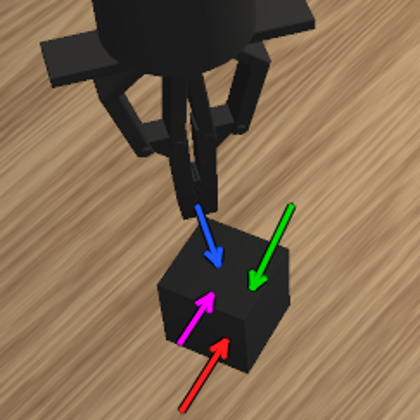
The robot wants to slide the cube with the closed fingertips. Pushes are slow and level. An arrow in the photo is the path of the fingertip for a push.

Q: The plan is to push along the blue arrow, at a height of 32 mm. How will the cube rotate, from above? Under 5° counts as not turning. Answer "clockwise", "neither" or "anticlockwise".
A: neither
